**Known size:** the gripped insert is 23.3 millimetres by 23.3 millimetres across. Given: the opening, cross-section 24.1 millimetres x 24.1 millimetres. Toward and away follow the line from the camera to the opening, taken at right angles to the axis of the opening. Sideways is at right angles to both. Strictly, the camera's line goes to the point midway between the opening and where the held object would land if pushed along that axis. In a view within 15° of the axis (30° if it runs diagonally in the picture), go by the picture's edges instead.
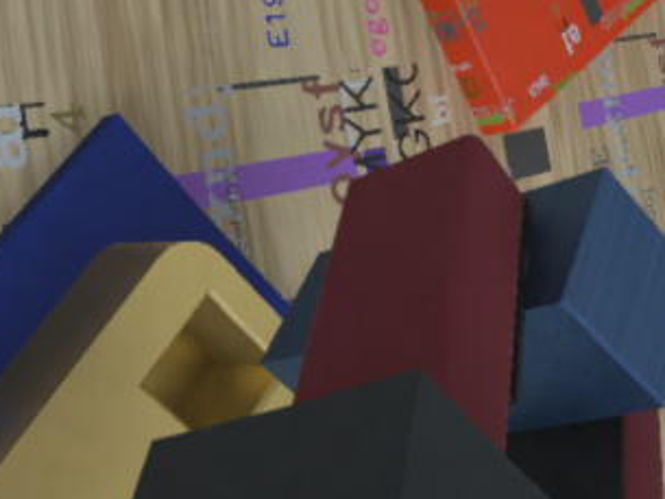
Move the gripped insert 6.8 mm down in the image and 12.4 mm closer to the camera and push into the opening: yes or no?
No. That move goes the wrong way. Tilt the gripped insert's tail end 9.6 deg down in the image, pivoting on its tip. Move the gripped insert 6.8 mm down in the image and 12.4 mm farther from the camera. Then slide it straight in.
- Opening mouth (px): (217, 377)
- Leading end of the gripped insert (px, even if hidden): (336, 351)
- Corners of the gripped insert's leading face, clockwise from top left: (317, 257), (403, 340), (356, 445), (260, 363)
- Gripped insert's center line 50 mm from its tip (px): (585, 298)
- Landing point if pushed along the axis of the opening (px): (168, 337)
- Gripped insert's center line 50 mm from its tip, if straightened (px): (582, 360)
